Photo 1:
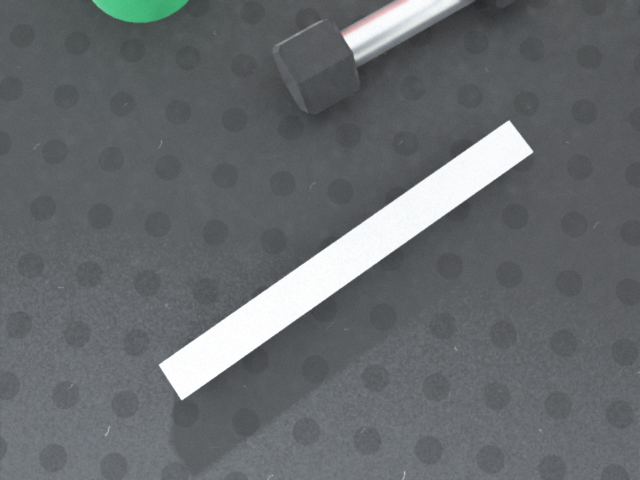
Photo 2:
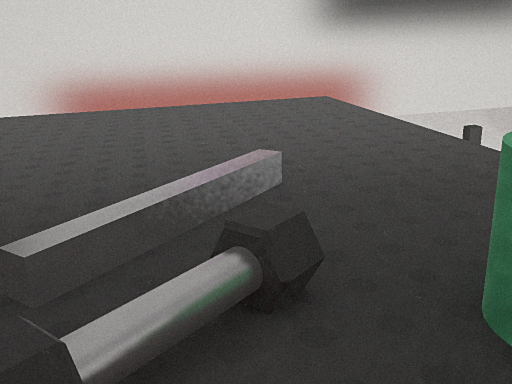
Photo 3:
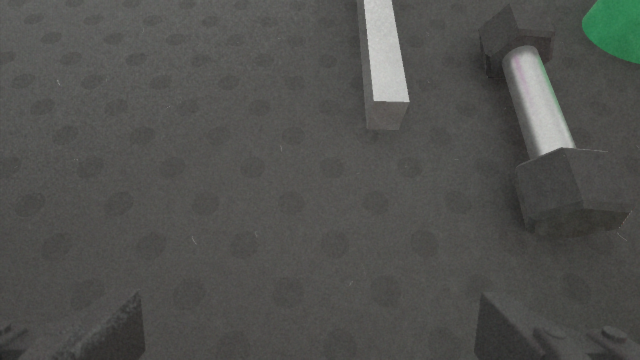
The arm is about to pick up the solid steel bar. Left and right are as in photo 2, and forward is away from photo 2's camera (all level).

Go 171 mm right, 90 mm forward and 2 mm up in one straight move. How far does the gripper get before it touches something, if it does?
All the way
